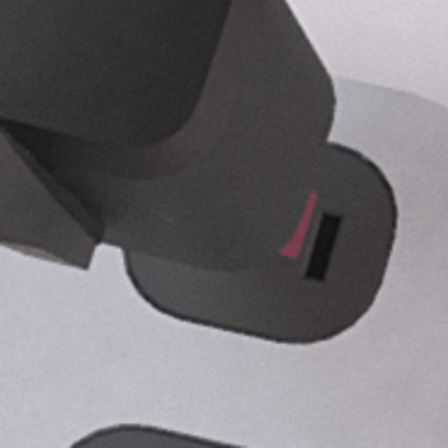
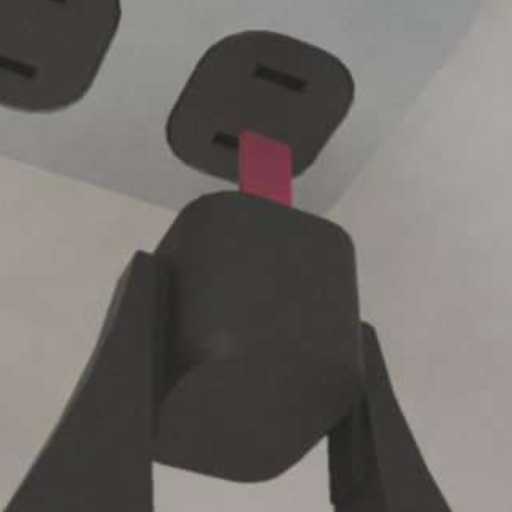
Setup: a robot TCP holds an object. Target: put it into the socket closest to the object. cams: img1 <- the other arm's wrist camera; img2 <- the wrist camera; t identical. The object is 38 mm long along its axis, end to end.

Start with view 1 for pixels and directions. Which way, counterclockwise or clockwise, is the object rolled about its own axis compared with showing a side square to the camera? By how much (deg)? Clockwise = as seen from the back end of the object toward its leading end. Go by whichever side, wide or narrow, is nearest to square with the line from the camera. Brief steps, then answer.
Across its leading end, its midline runs from (225, 241) to (245, 179)
Square to the camera, that would run from (208, 231) to (262, 189)
So it's rolled about 35° counterclockwise
=> Counterclockwise, 35°
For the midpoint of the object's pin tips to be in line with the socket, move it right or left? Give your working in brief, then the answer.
Leading end at (235, 210), socket at (260, 231)
Gap along the axis ≈ 10.2 mm
Pushed straight in, it lands at (268, 249)
Its miss has a component of 9.4 px right
Scale that way ≈ 10.13 px/mm
Offset = 9.4 / 10.13 = 0.9 mm
=> Left
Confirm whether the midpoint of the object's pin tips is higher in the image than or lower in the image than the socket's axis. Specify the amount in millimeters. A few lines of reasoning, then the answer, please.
Leading end at (235, 210), socket at (260, 231)
Gap along the axis ≈ 10.2 mm
Pushed straight in, it lands at (268, 249)
Its miss has a component of 18.9 px toward the bottom of the picture
Scale that way ≈ 9.71 px/mm
Offset = 18.9 / 9.71 = 1.9 mm
=> Lower, 1.9 mm
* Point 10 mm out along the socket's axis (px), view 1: (227, 191)
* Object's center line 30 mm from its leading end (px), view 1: (110, 59)
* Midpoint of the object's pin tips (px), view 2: (241, 172)
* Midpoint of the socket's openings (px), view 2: (258, 114)
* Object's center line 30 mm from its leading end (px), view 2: (239, 367)
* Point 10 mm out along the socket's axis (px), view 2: (258, 168)
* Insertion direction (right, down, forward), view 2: [-0.01, -0.78, 0.62]
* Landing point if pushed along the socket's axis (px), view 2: (242, 117)
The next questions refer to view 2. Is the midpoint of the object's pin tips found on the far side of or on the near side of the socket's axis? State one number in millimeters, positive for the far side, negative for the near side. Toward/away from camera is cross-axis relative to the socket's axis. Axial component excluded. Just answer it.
0.5
